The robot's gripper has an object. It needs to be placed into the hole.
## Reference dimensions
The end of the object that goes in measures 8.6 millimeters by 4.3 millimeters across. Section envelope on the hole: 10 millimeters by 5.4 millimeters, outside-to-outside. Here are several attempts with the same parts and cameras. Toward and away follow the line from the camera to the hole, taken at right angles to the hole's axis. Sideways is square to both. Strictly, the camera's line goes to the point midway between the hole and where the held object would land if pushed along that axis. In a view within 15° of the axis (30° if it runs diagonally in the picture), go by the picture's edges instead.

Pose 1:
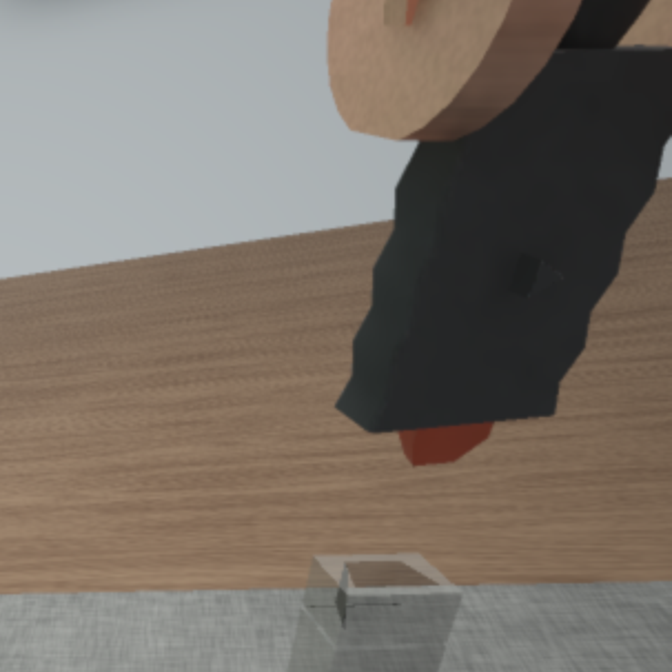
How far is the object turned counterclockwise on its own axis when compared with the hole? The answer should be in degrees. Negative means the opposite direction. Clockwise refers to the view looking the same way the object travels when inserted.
7
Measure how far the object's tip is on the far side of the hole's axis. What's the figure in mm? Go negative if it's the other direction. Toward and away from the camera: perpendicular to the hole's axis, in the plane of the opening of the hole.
-1.1
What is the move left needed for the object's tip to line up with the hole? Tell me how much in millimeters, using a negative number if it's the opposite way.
0.8
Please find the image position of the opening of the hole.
(385, 573)

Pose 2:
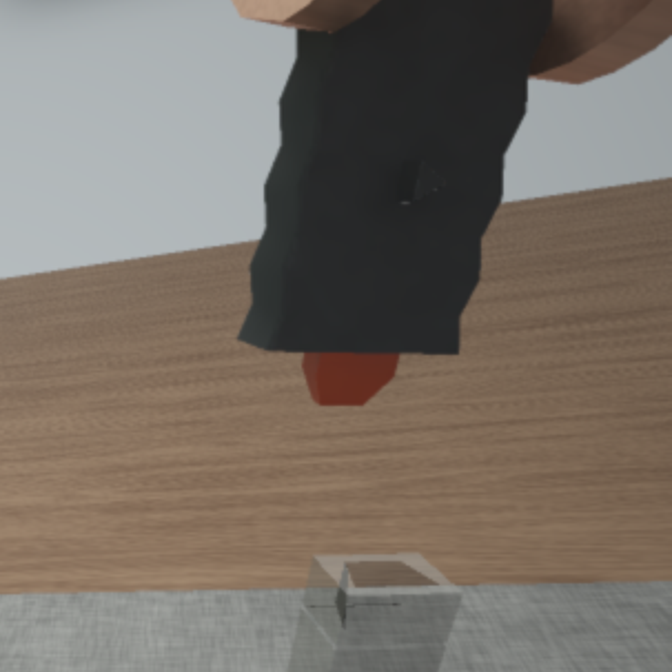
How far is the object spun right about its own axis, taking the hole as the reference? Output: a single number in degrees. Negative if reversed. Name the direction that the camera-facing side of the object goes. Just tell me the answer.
8
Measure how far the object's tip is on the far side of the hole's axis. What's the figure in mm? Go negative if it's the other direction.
-7.6
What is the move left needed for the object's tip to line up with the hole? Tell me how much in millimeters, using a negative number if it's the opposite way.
-8.6
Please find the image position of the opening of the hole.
(385, 573)

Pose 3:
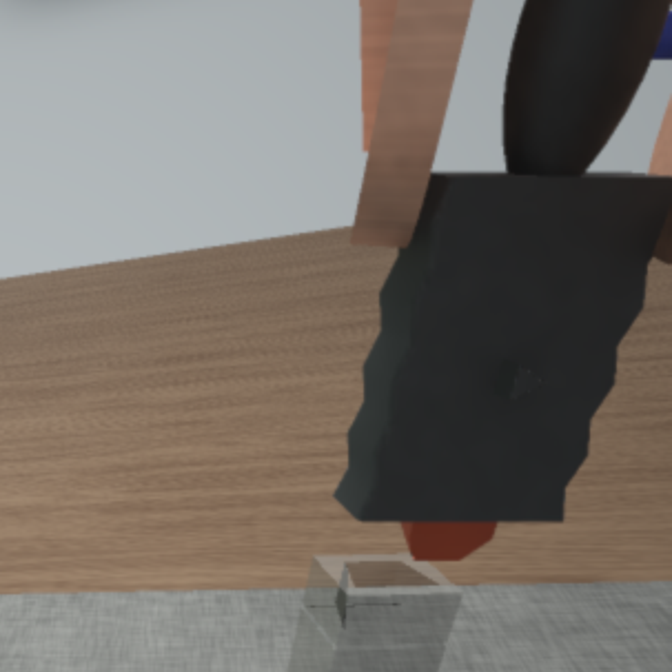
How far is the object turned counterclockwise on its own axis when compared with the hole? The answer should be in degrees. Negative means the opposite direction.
-2
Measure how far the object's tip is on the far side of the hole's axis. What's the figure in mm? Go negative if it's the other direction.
-3.3
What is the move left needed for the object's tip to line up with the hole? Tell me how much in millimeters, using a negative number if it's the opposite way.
3.6
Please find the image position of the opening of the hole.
(385, 573)

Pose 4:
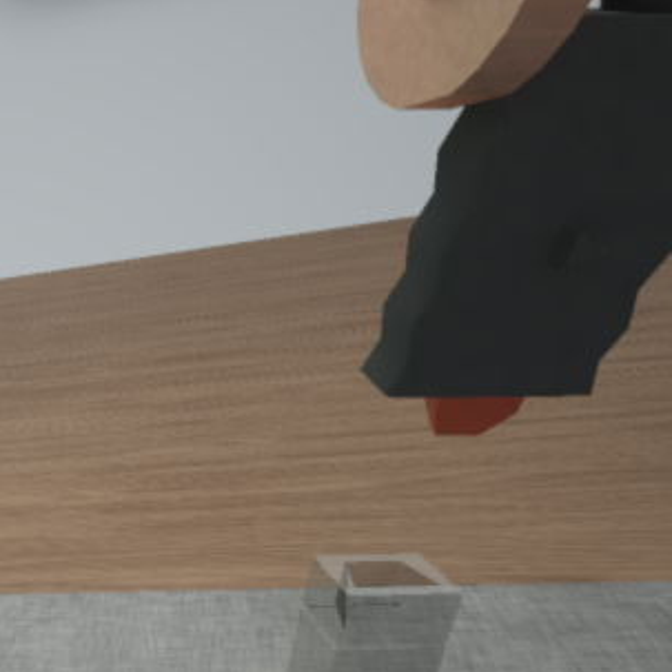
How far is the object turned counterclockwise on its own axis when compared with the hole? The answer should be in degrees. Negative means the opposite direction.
0
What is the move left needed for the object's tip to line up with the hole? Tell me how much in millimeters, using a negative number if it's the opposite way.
2.3
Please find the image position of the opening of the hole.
(385, 573)

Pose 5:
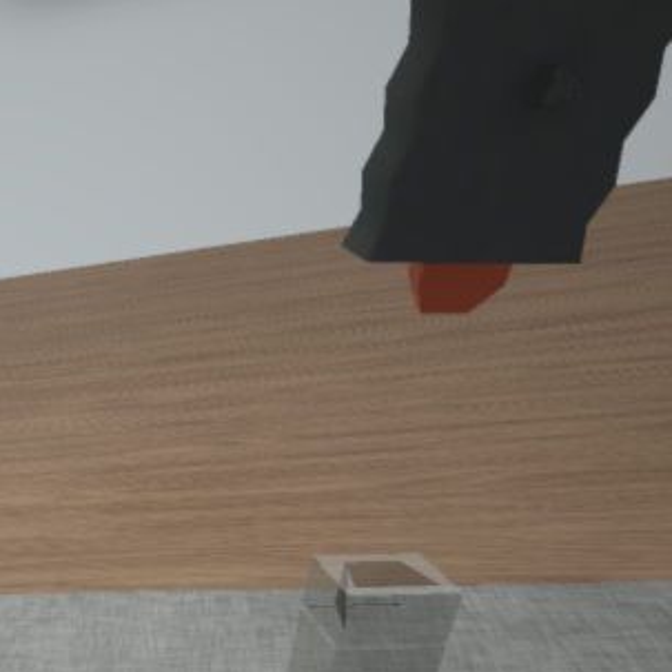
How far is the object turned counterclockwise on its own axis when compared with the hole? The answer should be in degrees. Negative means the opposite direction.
-1
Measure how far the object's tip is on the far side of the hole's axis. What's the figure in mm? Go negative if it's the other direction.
2.1
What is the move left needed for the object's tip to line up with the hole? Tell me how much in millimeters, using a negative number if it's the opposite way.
-1.7
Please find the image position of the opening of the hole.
(385, 573)

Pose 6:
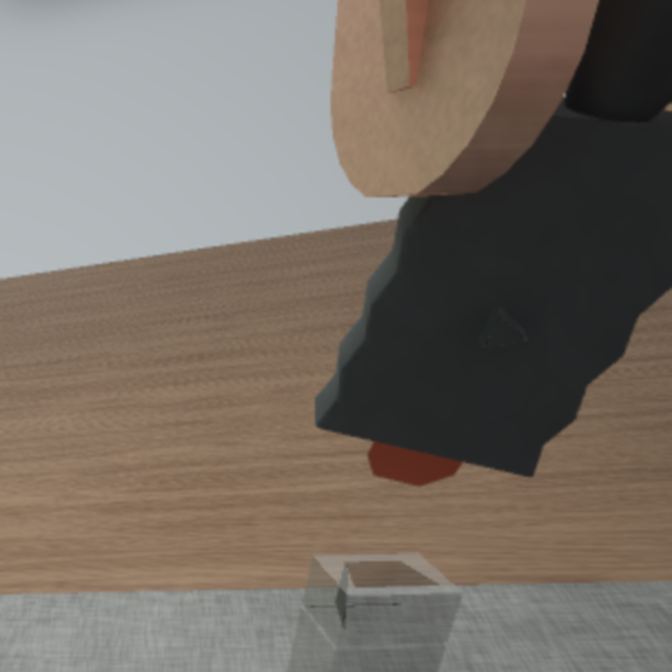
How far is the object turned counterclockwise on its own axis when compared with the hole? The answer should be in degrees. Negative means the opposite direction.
-22
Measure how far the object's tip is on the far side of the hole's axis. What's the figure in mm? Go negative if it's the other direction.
0.5
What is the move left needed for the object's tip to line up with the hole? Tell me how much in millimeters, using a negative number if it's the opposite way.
-1.5
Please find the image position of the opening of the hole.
(385, 573)

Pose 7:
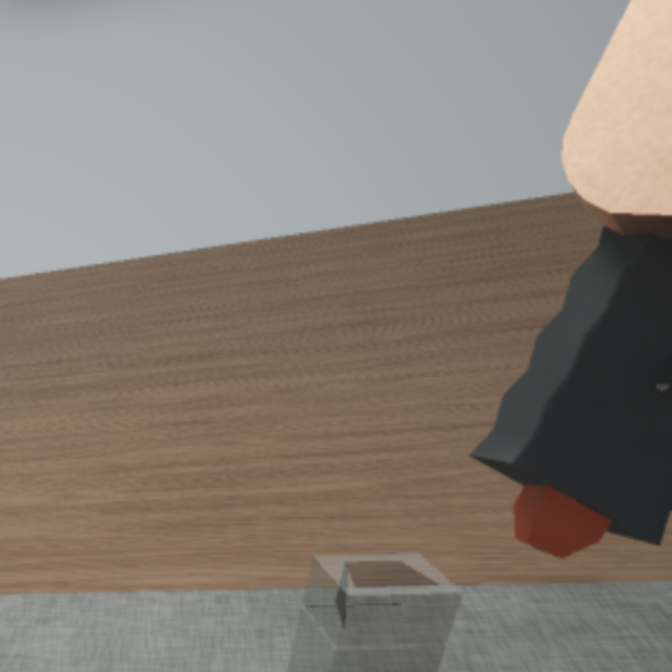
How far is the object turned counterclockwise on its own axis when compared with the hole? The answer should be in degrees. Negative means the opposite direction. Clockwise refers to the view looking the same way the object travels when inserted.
0
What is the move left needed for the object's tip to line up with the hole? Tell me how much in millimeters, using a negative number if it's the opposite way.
12.6
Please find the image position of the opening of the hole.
(385, 573)

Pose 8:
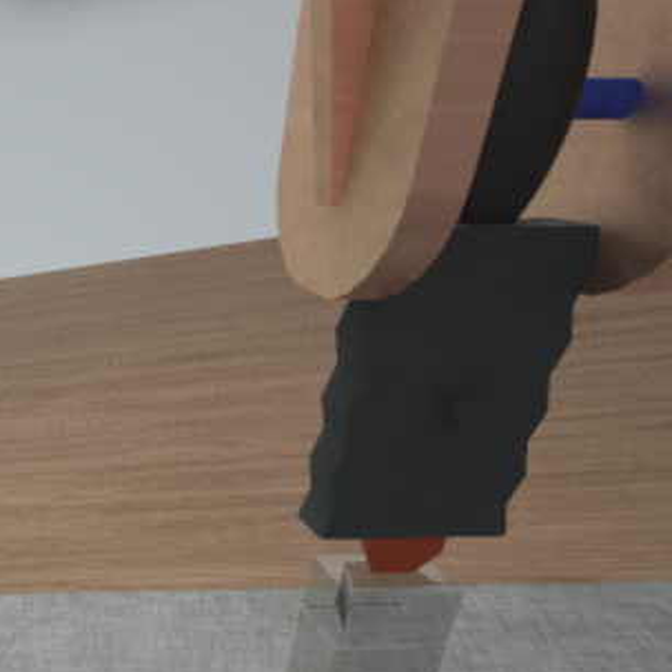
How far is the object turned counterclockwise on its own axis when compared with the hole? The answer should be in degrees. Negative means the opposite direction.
0
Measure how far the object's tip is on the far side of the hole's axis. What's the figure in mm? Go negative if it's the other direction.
0.0
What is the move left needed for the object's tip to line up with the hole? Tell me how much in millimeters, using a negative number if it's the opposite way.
0.0
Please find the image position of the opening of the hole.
(385, 573)
